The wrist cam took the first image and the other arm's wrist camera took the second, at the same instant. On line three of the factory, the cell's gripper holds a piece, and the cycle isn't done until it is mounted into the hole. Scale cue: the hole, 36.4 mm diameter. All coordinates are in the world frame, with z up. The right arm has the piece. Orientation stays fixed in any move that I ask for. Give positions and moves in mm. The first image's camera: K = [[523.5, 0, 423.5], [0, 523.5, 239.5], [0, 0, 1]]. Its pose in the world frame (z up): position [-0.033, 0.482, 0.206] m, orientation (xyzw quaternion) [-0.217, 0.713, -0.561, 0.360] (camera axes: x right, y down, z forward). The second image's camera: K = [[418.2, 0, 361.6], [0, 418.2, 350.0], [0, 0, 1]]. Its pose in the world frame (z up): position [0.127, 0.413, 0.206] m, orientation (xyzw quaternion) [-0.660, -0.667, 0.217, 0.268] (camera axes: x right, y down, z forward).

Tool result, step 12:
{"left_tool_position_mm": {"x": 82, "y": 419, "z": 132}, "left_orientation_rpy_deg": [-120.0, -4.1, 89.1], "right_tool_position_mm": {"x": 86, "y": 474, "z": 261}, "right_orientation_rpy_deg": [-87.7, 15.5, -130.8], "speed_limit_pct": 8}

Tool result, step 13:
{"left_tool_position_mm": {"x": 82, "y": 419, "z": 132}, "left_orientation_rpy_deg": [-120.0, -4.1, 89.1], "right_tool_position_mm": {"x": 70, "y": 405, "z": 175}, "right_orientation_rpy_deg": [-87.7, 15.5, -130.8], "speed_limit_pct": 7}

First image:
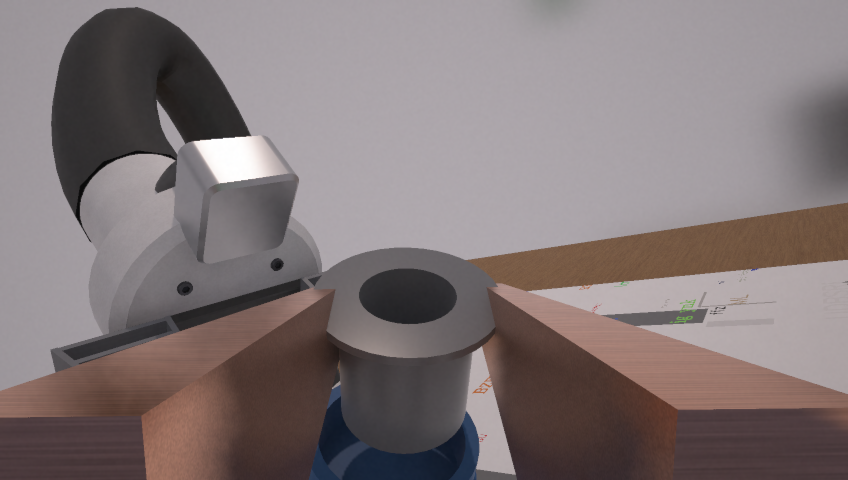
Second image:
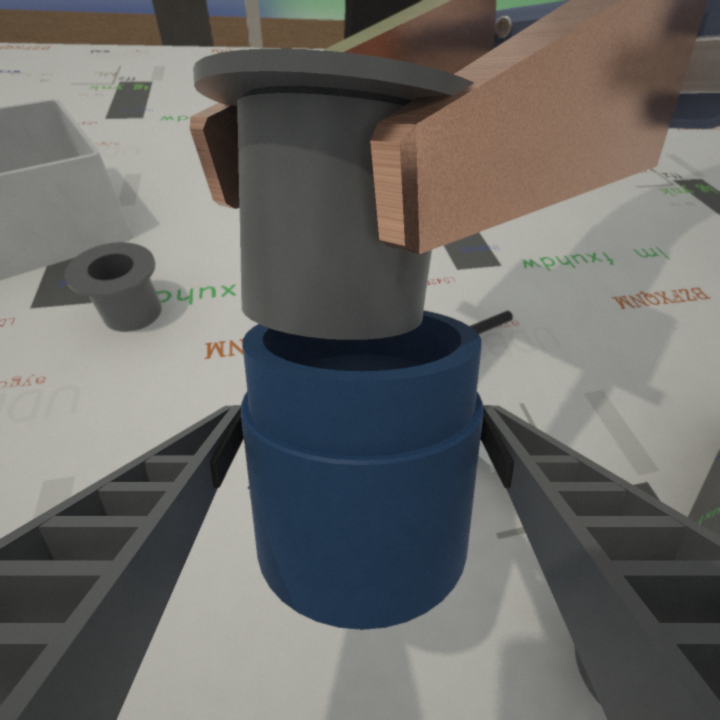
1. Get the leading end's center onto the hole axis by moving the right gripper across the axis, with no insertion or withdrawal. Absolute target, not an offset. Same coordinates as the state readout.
{"x": 68, "y": 410, "z": 174}

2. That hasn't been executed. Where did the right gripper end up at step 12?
{"x": 86, "y": 474, "z": 261}
